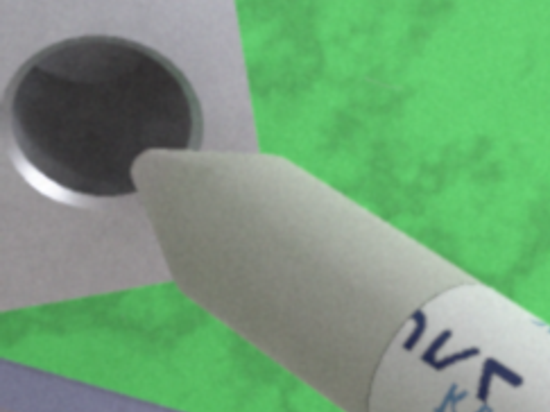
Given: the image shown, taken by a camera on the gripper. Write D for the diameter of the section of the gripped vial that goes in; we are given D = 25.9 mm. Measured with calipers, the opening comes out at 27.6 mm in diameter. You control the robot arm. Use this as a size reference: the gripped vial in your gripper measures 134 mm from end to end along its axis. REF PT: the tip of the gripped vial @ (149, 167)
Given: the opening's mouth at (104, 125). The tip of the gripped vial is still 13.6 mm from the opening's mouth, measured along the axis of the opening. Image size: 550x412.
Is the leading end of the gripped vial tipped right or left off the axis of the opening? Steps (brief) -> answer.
Leading end at (149, 167)
50 mm back along its center line: (360, 311)
If it were straight, that would be at (186, 314)
The difference has a component of 175.7 px right
At about 7.53 px/mm, that's 175.7 / 7.53 = 23.3 mm
Its rear end leans asin(23.3 / 50) = 28° that way, so its leading end points left
So: left

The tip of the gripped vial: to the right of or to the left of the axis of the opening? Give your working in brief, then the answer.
Leading end at (149, 167), opening at (104, 125)
Gap along the axis ≈ 13.6 mm
Pushed straight in, it lands at (141, 136)
Its miss has a component of 33.7 px right
Scale that way ≈ 6.46 px/mm
Offset = 33.7 / 6.46 = 5.2 mm
So: right

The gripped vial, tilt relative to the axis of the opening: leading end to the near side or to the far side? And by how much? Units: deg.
near side, 11 degrees

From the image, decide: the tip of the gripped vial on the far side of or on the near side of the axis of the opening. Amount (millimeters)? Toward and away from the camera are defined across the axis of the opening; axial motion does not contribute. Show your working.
Leading end at (149, 167), opening at (104, 125)
Gap along the axis ≈ 13.6 mm
Pushed straight in, it lands at (141, 136)
Its miss has a component of 16.1 px to the far side
Scale that way ≈ 5.67 px/mm
Offset = 16.1 / 5.67 = 2.8 mm
So: far side, 2.8 mm
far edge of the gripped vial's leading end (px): (151, 184)
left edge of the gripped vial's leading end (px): (131, 175)
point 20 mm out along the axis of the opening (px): (114, 172)
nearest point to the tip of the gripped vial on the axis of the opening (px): (111, 156)
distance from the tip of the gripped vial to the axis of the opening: 5.9 mm
